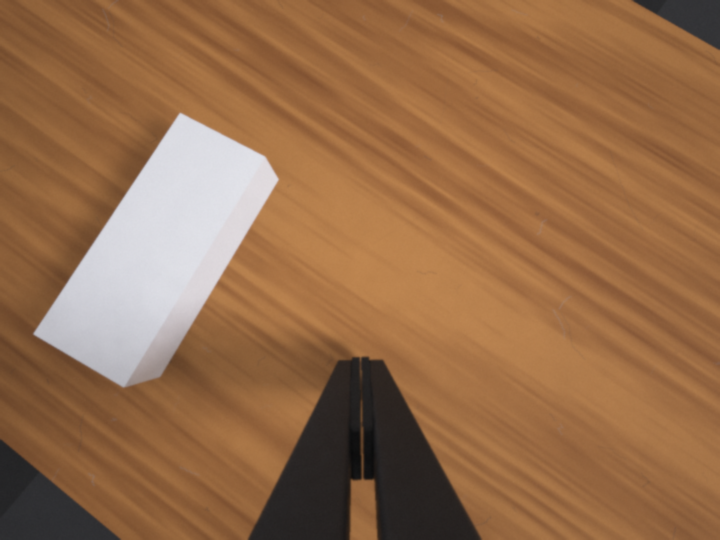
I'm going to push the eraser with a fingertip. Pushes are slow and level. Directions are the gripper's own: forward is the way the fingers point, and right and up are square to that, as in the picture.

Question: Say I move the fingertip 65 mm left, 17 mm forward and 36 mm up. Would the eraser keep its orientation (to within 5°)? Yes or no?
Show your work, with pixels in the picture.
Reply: The push goes from (360, 377) to (105, 222).
In the picture, it goes mostly left.
The center of mass is at (169, 248). Projected to the push's height, it's at (174, 249).
The push's line passes below the center of mass.
Pushing left, below the center of mass, turns it clockwise.
Answer: No

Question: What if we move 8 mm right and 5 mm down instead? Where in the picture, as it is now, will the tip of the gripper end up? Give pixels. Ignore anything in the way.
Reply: (392, 392)
